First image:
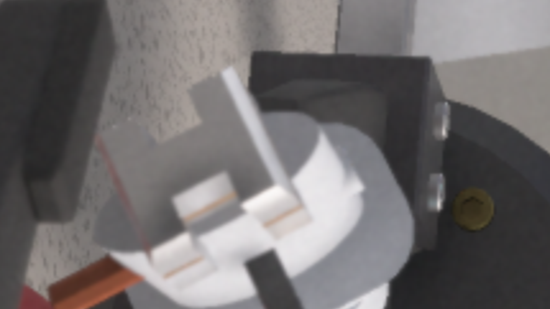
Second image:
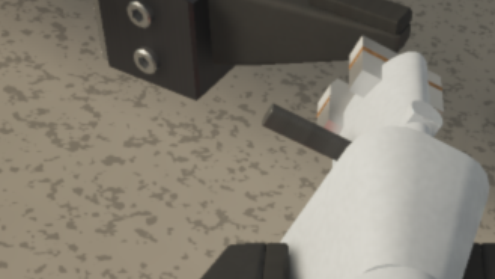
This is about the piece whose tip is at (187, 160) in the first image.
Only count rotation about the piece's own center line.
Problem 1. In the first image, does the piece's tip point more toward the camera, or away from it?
Toward
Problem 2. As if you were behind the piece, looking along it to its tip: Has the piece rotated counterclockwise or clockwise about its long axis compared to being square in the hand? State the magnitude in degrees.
31° clockwise
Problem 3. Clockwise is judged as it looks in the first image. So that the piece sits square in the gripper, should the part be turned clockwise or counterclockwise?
Clockwise
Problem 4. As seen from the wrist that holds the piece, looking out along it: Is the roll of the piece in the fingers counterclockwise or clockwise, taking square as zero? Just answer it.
Clockwise
